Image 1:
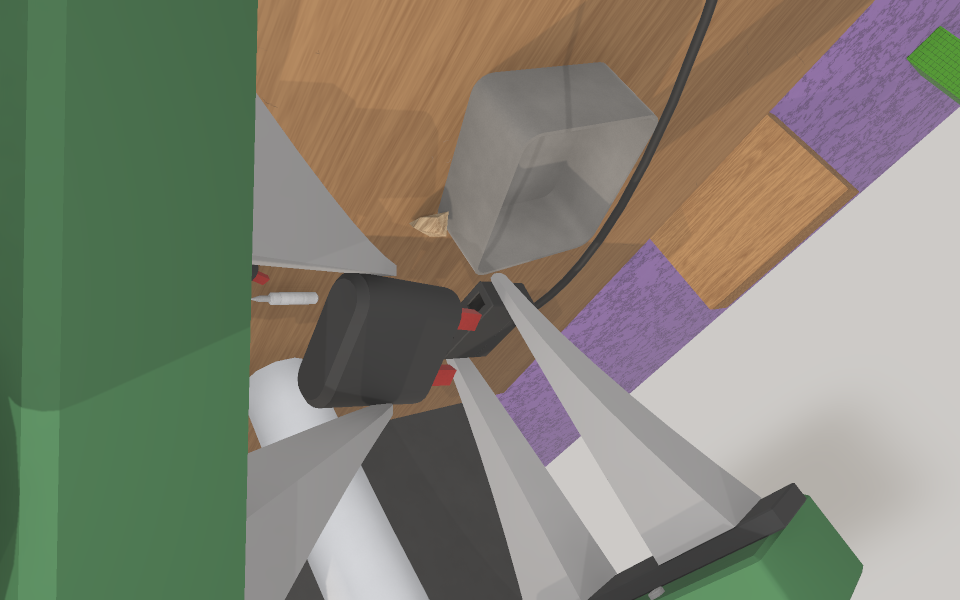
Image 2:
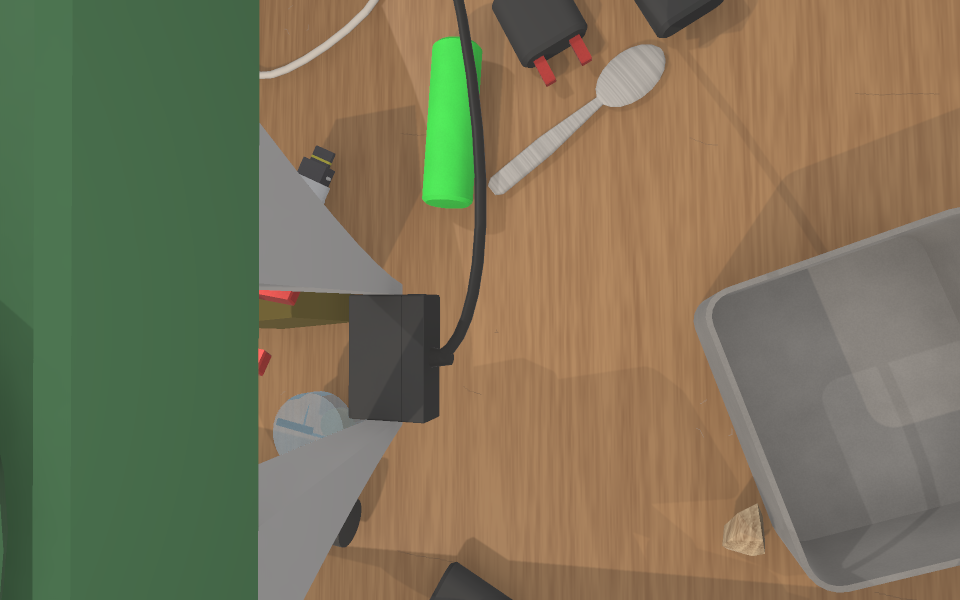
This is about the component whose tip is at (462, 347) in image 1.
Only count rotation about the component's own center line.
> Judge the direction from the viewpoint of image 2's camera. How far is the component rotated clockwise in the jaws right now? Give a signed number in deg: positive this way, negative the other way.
-24.8
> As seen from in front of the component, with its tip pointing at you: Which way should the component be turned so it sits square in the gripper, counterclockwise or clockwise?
Clockwise
